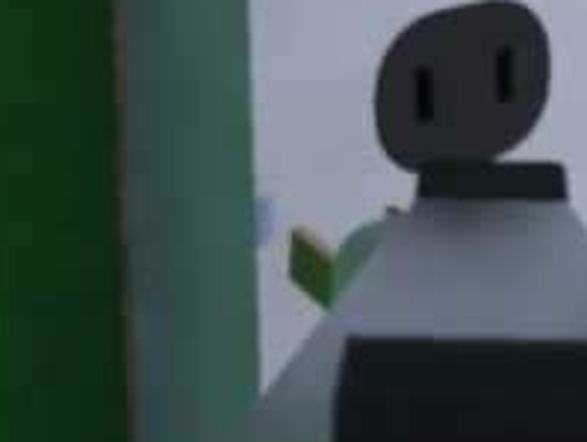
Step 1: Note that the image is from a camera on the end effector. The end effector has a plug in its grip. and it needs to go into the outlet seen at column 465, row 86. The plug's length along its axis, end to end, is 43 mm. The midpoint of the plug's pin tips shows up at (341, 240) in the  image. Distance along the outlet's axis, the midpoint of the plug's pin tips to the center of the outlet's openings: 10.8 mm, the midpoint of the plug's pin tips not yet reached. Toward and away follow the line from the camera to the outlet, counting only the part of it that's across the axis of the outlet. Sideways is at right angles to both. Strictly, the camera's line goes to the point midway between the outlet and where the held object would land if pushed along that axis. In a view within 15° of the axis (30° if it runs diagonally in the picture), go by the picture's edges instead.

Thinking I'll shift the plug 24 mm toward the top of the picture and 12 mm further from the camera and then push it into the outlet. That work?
Not yet. Roll the plug 4° anticlockwise, as seen from its tail end. Then make that move, and push it straight in.

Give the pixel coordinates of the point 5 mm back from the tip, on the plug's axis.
(359, 255)

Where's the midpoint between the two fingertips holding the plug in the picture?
(487, 325)

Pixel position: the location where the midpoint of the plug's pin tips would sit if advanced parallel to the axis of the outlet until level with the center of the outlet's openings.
(303, 210)

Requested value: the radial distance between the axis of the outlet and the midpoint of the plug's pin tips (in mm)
27 mm
